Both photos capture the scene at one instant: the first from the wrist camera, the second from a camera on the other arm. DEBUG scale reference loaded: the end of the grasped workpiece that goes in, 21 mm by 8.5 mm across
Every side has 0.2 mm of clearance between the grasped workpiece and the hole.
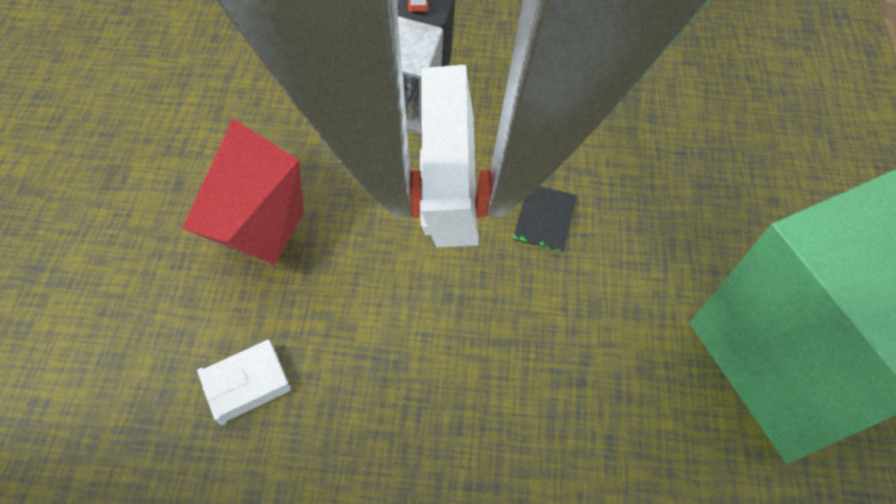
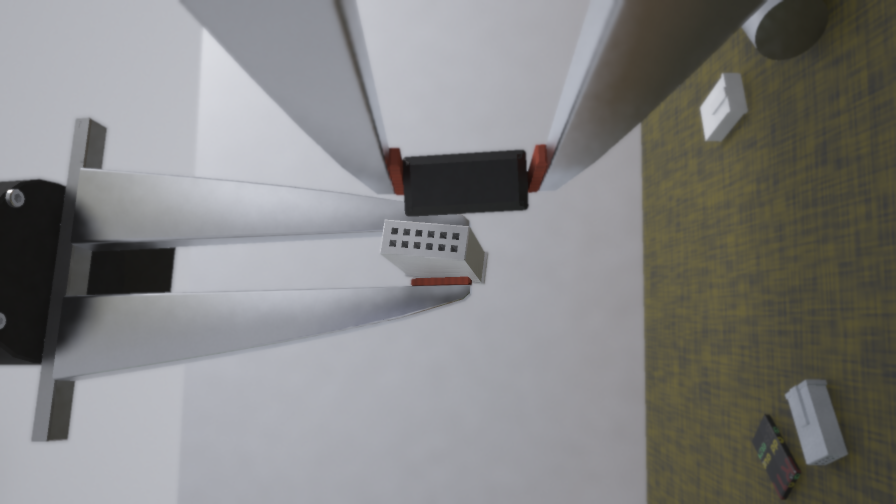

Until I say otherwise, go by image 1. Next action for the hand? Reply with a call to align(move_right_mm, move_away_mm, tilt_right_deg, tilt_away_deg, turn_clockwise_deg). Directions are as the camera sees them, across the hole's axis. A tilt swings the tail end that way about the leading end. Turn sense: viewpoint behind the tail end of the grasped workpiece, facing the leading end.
align(-9.3, 14.2, -18, -1, 8)
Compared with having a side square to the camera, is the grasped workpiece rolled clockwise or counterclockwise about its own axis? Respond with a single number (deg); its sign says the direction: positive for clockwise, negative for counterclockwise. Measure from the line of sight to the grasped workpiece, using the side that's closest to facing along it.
-6
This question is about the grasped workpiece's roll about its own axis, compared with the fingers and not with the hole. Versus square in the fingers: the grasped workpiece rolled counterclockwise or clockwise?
counterclockwise
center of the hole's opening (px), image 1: (400, 101)
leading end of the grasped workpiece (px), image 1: (449, 93)
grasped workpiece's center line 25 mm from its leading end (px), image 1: (451, 206)
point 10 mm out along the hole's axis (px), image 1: (387, 138)
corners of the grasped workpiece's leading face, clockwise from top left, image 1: (421, 67), (465, 64), (473, 116), (435, 119)
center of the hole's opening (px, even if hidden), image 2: (472, 186)
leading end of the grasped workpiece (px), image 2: (424, 239)
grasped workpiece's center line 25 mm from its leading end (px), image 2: (443, 261)
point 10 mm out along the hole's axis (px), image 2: (475, 187)
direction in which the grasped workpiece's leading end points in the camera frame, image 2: [-0.18, -0.22, -0.96]
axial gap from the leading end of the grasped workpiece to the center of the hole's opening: 2.8 mm
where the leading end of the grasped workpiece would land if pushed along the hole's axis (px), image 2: (422, 240)
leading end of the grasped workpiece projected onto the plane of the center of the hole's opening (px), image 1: (453, 83)
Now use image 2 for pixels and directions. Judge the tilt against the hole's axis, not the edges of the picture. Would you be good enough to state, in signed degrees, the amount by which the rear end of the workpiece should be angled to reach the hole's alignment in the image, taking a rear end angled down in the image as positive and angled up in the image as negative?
-17°
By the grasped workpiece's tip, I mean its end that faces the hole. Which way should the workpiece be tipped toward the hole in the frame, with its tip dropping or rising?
dropping
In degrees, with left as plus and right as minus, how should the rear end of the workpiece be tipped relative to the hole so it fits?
+5°
